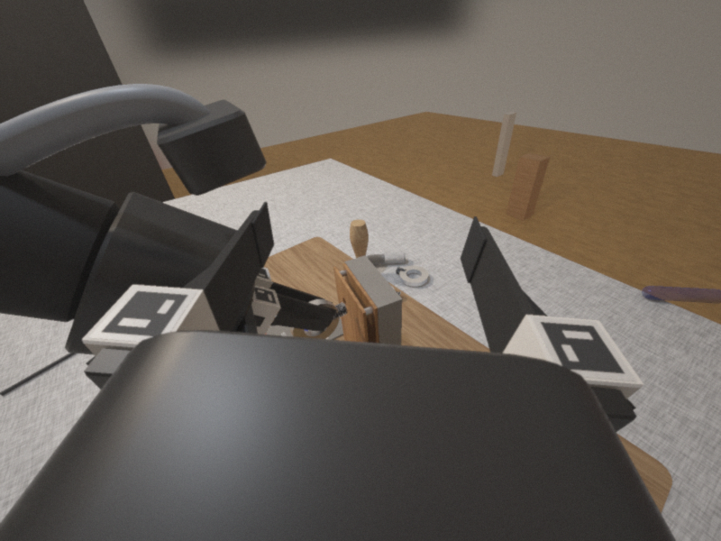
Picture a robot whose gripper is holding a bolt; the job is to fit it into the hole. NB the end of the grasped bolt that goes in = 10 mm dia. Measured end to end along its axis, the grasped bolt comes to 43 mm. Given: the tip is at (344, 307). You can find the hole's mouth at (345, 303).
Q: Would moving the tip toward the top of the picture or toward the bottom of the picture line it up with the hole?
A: up
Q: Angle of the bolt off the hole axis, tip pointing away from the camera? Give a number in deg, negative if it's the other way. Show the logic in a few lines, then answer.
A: If it were straight, the bolt would be seen about 79° from end-on
It's seen about 73° from end-on
Its tail end leans 79 - 73 = 6° nearer to the camera, so its tip points further from the camera
Final answer: 6
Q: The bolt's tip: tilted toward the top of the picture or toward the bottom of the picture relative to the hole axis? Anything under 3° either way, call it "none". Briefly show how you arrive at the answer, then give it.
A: Tip at (344, 307)
30 mm back along its center line: (308, 326)
If it were straight, that would be at (306, 321)
The difference has a component of 5.0 px toward the bottom of the picture
At about 1.4 px/mm, that's 5.0 / 1.4 = 3.6 mm
Its tail end leans asin(3.6 / 30) = 7° that way, so its tip points toward the top of the picture
Final answer: up
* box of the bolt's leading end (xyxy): [341, 302, 348, 313]
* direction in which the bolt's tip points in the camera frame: [0.84, -0.38, 0.38]
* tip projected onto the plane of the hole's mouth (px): (352, 305)
